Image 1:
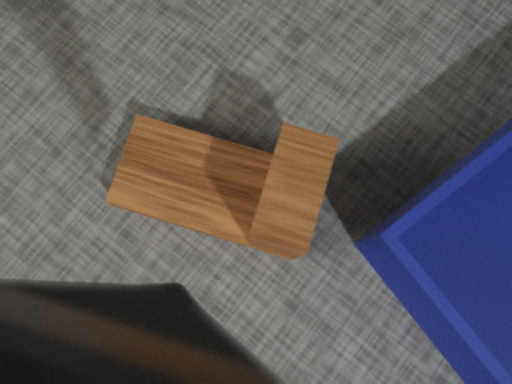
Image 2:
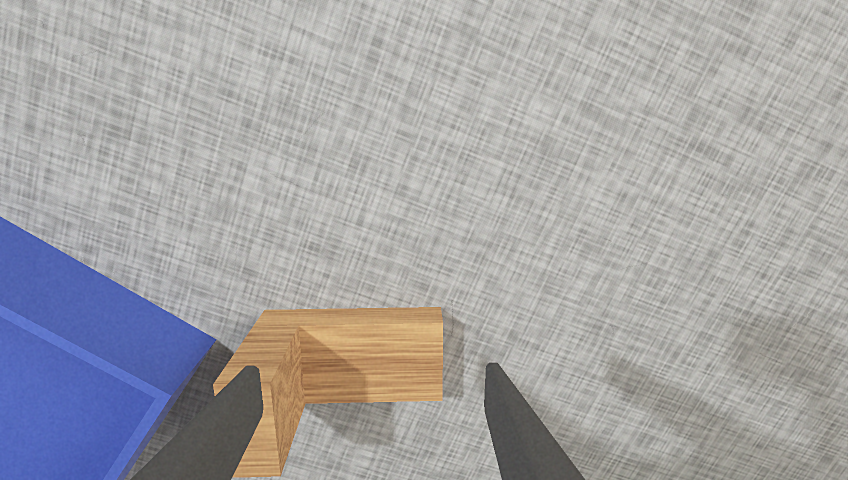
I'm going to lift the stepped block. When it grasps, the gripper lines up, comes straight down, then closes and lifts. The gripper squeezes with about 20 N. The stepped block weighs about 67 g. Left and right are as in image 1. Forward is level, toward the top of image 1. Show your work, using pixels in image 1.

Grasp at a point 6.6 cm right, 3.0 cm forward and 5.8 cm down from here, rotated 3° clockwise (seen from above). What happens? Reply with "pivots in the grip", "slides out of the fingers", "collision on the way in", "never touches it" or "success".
Open fingertips: [220, 171] and [368, 225]
Their height above the table: 5.0 cm
Way in: clear.
The fingers overlap it by 1.4 cm from their tips.
Width at the pads: 2.1 cm
Once gripped, the pads press on it head-on.
Weight: about 67 g
Center of mass: [241, 191], 2.0 cm horizontally from the middle of where it's gripped
The pads can hold that.
Answer: success
